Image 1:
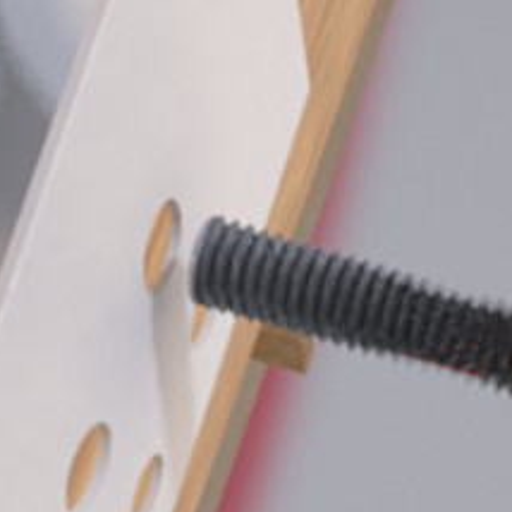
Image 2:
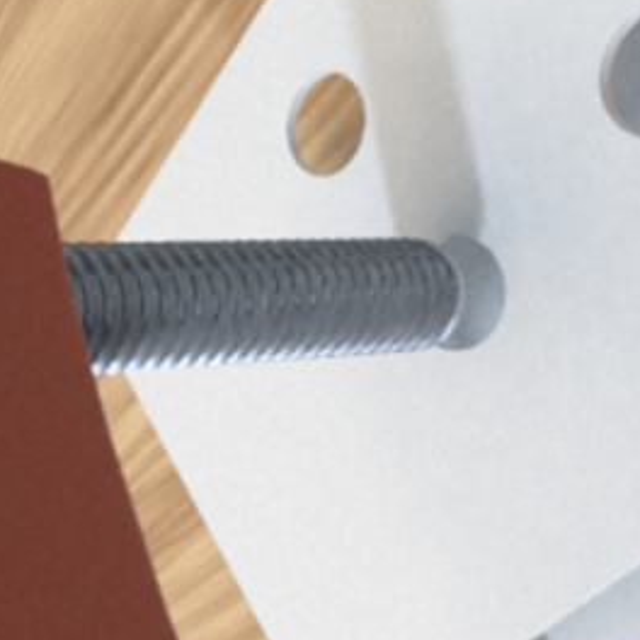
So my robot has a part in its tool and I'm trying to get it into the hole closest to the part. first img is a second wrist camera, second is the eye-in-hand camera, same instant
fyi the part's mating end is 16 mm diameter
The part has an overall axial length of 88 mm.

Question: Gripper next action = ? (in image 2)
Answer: It's lined up and straight, so push it straight in.
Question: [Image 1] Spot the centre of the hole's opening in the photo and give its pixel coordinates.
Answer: x=163, y=248
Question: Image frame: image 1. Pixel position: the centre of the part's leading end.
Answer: x=203, y=260
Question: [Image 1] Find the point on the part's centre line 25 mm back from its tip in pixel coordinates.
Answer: x=344, y=301
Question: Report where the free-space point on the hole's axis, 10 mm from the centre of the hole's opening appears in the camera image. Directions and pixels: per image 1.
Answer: x=219, y=264
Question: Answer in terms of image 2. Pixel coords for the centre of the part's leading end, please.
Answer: x=418, y=294
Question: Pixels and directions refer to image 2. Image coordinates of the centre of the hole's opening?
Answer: x=453, y=293
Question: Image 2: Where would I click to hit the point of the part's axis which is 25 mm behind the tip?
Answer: x=283, y=300
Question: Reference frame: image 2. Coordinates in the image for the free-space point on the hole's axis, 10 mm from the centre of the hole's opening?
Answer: x=404, y=295
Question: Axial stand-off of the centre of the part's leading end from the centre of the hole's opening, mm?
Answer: 7.2 mm
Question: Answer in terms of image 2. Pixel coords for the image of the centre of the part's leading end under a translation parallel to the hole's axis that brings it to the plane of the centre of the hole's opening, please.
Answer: x=453, y=292
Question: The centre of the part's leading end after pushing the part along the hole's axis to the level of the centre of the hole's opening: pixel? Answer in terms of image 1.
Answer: x=163, y=248
